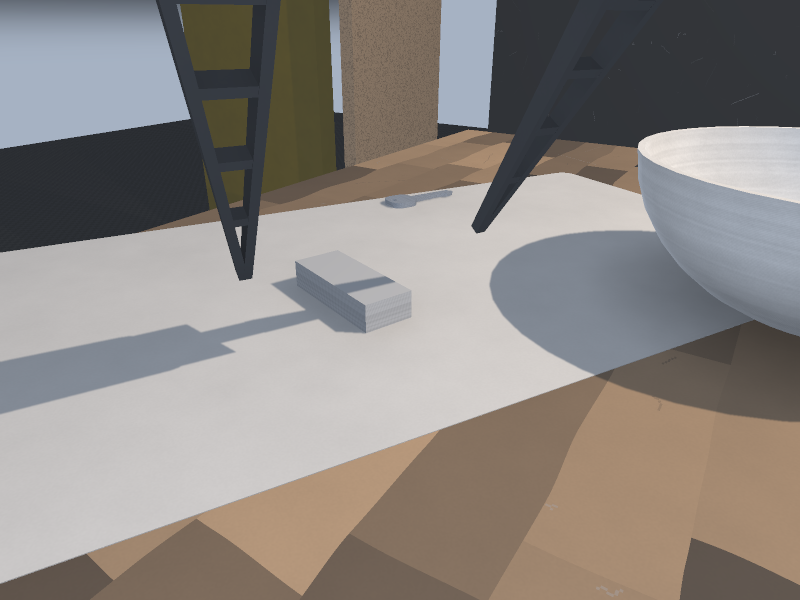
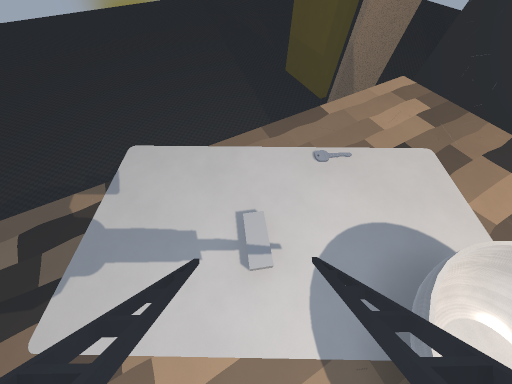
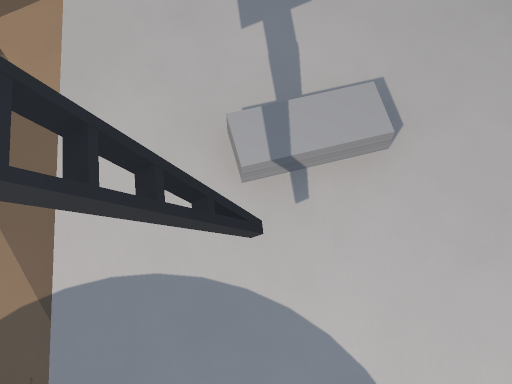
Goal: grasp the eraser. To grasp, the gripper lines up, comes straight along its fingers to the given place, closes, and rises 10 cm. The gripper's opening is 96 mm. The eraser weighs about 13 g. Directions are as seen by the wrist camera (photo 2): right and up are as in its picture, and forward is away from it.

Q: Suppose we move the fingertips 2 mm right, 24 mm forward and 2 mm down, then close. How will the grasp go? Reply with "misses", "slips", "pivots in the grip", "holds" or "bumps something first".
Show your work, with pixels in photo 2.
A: Open fingertips: (209, 253) and (306, 252)
Their height above the table: 12 mm
Way in: clear.
The fingers overlap it by 2 mm from their tips.
Width at the pads: 23 mm
Once gripped, the pads press on it about 10° from head-on.
Weight: about 13 g
Center of mass: (257, 239)
The pads can hold that.
Answer: holds
